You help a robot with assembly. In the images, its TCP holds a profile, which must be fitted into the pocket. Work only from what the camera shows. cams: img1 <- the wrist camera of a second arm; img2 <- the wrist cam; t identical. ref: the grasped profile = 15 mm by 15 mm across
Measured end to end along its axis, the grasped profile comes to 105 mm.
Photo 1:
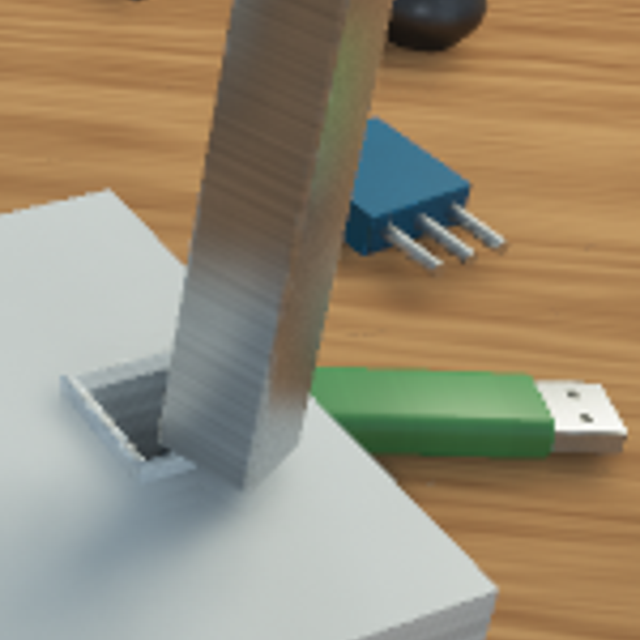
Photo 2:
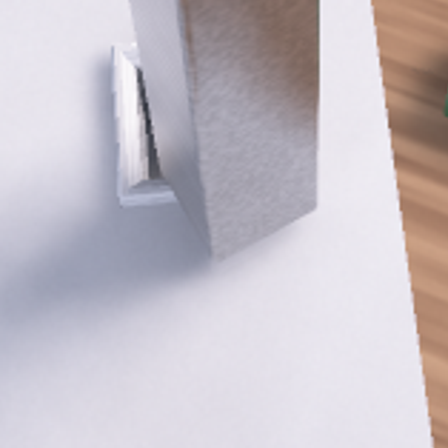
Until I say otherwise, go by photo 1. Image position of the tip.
(228, 441)

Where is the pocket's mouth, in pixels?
(162, 403)

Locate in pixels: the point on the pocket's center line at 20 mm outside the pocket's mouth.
(181, 290)

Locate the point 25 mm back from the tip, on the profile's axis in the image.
(255, 297)

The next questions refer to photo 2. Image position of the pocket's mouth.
(198, 112)

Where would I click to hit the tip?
(238, 184)

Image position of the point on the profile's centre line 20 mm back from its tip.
(232, 119)

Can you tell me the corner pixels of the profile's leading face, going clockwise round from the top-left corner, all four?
(156, 162), (261, 107), (321, 206), (213, 264)

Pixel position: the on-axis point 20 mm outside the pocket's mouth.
(189, 42)

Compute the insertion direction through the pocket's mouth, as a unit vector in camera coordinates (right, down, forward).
[0.04, 0.52, 0.85]

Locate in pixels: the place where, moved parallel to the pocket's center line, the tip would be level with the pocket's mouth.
(238, 184)

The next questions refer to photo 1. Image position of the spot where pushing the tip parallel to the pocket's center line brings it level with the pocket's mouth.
(227, 441)

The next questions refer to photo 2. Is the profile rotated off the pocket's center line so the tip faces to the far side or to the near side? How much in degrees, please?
0°

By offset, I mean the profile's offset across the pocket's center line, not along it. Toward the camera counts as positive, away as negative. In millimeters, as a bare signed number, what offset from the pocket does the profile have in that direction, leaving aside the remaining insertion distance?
10

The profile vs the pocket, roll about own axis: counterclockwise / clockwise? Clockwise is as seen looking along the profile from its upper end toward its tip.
Counterclockwise

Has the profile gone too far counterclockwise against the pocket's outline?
Yes

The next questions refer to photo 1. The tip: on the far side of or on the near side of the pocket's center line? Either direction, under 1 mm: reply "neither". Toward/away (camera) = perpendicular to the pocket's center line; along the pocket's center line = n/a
Near side

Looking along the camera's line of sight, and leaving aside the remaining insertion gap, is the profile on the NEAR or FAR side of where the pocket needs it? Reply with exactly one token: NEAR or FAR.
NEAR
